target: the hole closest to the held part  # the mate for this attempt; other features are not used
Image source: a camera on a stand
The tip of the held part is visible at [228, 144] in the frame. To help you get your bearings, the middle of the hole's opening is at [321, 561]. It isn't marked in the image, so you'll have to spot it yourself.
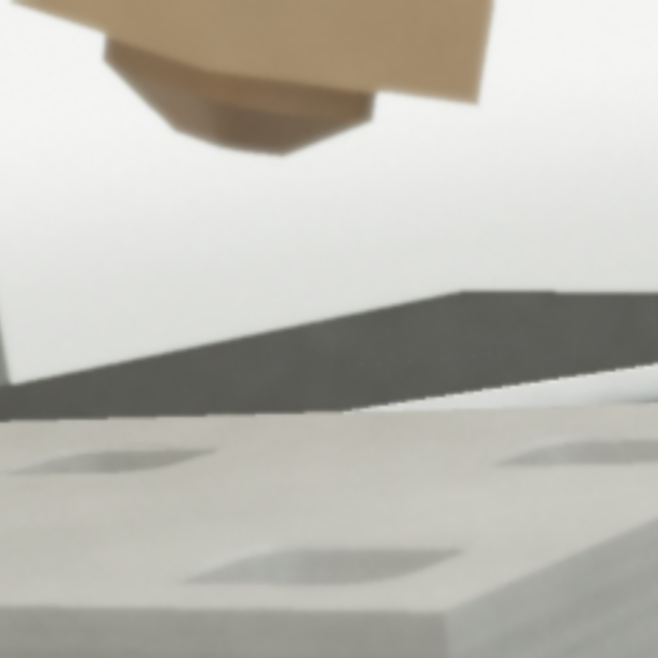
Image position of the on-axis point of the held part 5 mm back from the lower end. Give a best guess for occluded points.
[238, 72]
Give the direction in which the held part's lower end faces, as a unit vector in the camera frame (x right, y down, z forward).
[-0.19, 0.92, 0.35]
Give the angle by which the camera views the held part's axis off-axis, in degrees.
84°
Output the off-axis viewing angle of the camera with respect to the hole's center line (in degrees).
80°
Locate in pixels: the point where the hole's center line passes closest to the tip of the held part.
[257, 142]
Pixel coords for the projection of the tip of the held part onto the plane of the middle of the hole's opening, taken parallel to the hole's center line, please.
[293, 560]
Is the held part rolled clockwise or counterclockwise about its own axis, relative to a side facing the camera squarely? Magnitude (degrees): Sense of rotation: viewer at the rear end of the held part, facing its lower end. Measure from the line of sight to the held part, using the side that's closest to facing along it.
Counterclockwise, 32°
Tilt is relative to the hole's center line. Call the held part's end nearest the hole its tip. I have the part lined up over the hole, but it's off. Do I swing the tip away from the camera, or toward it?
Toward the camera.
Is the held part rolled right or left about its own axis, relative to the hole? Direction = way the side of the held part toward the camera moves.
Left
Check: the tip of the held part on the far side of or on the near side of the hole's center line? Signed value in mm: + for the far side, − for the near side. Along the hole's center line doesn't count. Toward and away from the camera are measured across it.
1.6
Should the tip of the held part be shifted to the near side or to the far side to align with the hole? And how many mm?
Near side, 1.6 mm
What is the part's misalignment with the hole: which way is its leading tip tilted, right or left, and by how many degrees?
Left, 17 degrees
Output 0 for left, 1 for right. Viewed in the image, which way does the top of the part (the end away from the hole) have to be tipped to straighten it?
0
